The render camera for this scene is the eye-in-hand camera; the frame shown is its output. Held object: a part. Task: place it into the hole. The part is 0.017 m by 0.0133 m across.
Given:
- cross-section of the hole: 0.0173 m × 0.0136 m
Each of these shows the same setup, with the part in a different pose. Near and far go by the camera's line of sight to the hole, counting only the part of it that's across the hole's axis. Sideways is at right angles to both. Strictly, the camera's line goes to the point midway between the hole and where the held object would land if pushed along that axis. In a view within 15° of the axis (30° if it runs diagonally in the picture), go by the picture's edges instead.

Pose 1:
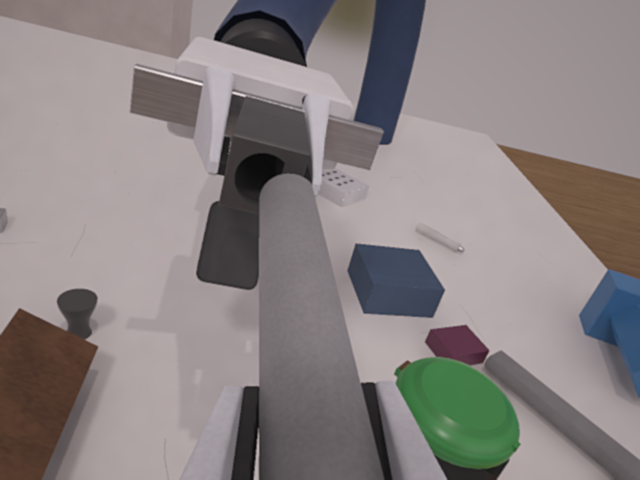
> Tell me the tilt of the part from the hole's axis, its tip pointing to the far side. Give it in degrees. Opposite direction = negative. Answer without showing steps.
0
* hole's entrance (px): x=263, y=180
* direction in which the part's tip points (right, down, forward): [-0.11, -0.50, 0.86]
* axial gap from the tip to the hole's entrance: 6.7 mm

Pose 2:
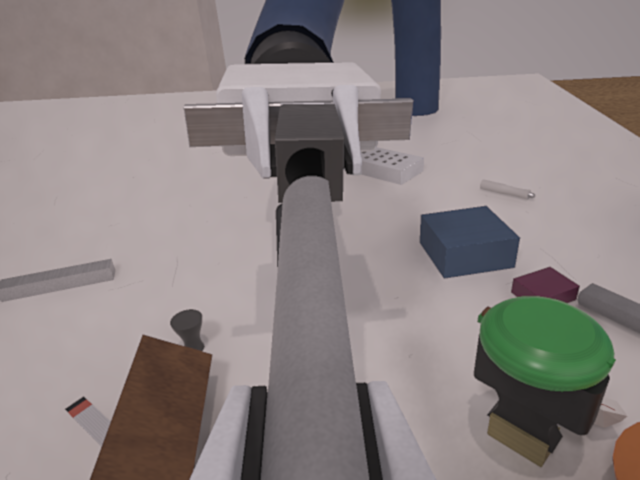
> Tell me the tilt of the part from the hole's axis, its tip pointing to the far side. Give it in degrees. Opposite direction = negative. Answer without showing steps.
0
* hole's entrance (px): x=310, y=171
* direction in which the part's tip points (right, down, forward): [-0.04, -0.49, 0.87]
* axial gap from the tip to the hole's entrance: 25.4 mm

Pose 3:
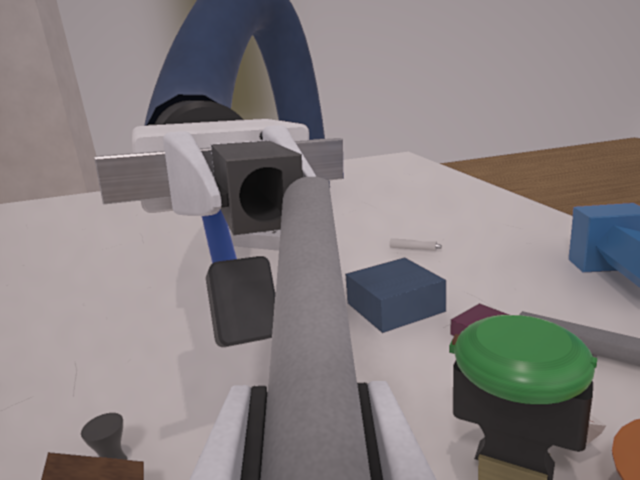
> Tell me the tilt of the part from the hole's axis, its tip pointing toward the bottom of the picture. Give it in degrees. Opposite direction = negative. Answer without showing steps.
-12
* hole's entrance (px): x=267, y=195
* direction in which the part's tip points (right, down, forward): [-0.04, -0.49, 0.87]
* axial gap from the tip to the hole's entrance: 8.4 mm

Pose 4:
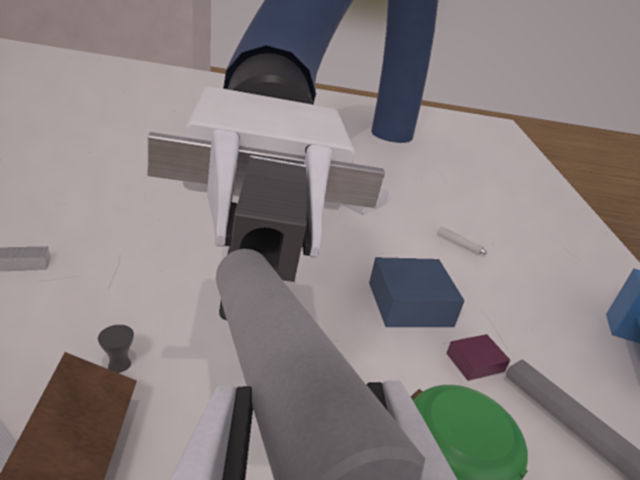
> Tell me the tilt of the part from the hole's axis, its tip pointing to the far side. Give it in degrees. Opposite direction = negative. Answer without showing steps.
22
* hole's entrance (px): x=265, y=250
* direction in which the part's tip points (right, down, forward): [-0.29, -0.19, 0.94]
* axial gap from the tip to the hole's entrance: 13.7 mm

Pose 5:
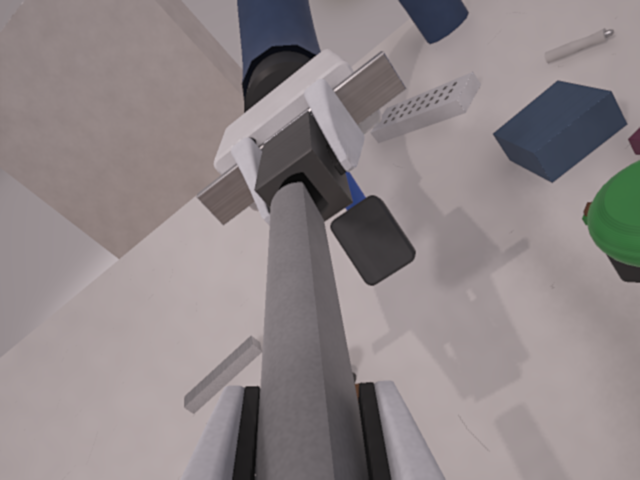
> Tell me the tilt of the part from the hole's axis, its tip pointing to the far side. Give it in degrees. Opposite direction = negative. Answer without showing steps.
1
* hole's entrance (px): x=304, y=197
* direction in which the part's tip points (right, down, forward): [-0.08, -0.46, 0.88]
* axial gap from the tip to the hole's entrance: 13.5 mm

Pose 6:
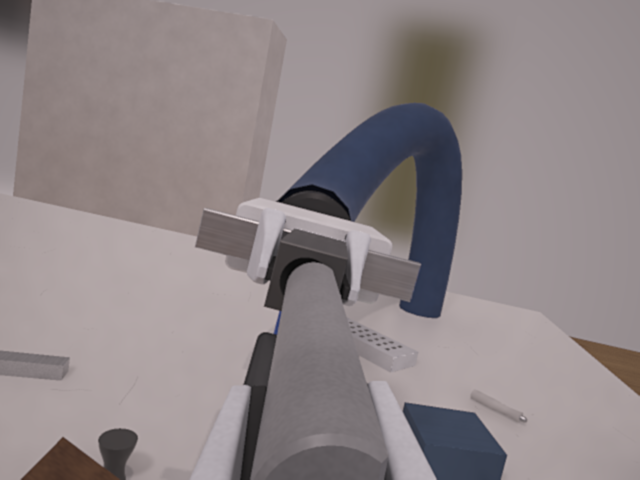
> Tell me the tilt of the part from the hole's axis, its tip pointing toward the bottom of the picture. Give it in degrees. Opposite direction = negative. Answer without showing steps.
-1
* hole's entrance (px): x=305, y=283
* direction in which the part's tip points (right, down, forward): [-0.04, -0.13, 0.99]
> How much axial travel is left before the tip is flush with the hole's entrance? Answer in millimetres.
Can't tell exactly when looking along the axis: about 0 to 13 mm. A look from the side would help.

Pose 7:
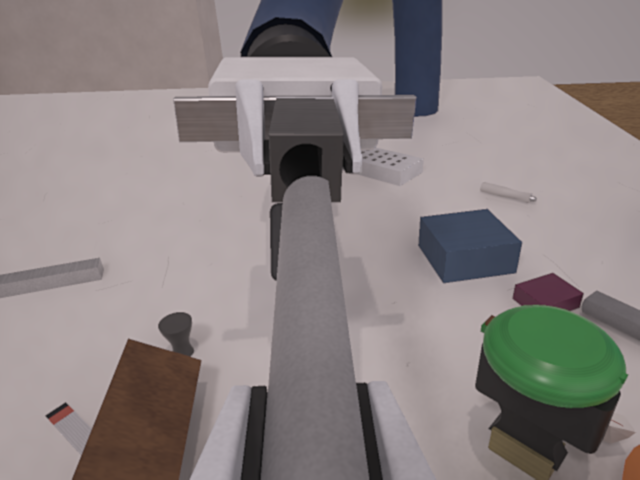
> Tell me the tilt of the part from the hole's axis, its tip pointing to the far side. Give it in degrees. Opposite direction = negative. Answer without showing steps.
0
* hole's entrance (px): x=306, y=169
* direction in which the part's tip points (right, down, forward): [-0.04, -0.49, 0.87]
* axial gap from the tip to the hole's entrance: 14.9 mm

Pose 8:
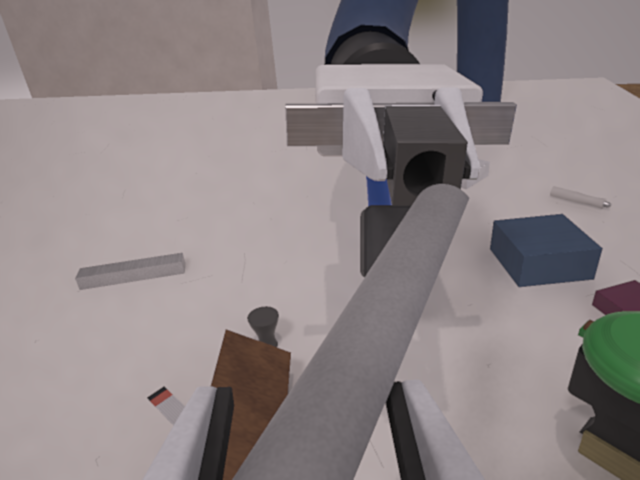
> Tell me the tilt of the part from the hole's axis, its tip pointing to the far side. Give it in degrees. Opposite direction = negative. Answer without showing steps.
10
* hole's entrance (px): x=428, y=175
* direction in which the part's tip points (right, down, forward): [0.40, -0.44, 0.80]
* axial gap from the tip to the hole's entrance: 28.4 mm
